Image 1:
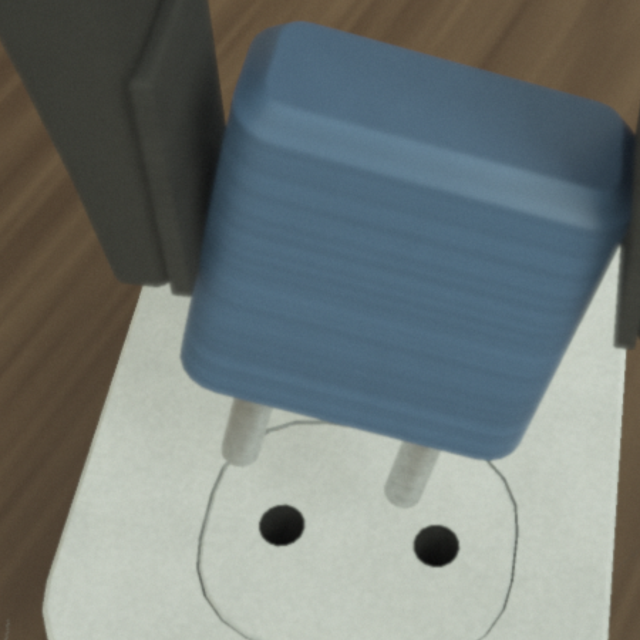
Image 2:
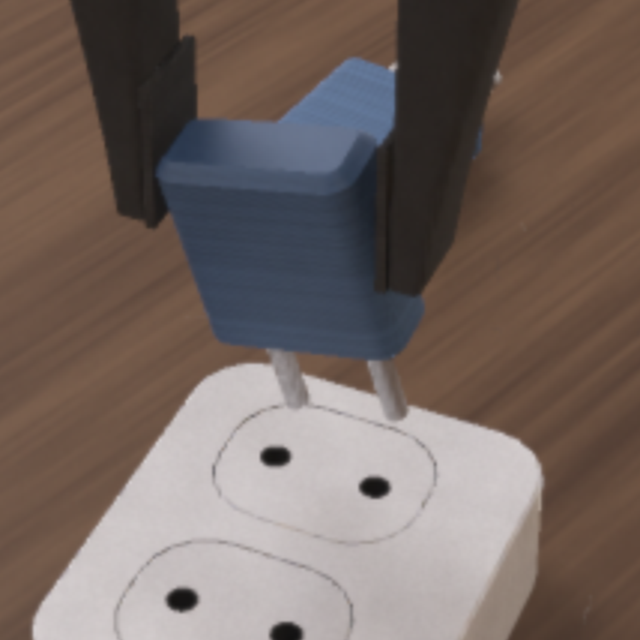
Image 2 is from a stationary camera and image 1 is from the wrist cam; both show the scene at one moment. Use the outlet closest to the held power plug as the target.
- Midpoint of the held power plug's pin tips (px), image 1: [320, 473]
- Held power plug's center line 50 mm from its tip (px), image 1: [426, 168]

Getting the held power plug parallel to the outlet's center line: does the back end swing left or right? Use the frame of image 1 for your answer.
Left

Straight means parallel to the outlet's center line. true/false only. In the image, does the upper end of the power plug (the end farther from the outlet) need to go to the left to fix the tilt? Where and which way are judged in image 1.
true
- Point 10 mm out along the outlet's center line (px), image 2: [325, 429]
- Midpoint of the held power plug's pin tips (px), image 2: [347, 408]
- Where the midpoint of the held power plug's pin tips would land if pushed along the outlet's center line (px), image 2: [346, 475]
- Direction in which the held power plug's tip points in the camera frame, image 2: [0.25, 0.80, 0.54]
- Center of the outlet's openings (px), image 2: [325, 471]

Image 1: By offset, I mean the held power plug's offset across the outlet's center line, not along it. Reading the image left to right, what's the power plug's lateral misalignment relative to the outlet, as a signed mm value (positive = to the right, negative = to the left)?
-3.9 mm

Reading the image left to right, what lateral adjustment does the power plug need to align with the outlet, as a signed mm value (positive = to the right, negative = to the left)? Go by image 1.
+3.9 mm

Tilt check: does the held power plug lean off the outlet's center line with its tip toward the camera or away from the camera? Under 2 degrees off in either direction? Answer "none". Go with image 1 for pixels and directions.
Toward
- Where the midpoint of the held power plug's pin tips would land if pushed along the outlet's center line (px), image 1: [326, 537]
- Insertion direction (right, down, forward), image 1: [0.00, 0.65, 0.76]
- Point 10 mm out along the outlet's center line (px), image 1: [356, 495]
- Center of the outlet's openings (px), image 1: [358, 535]

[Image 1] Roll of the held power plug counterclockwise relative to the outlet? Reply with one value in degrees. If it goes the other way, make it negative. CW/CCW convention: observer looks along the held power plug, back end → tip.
0

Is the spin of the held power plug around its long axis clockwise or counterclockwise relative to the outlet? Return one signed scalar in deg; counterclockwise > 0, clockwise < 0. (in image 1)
0

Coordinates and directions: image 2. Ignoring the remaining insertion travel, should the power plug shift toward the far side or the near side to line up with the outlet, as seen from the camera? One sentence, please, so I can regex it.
It should shift toward the far side.

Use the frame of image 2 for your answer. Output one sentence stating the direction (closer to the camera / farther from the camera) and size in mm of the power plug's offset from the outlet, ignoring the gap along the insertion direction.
The power plug is 0.8 mm closer to the camera.
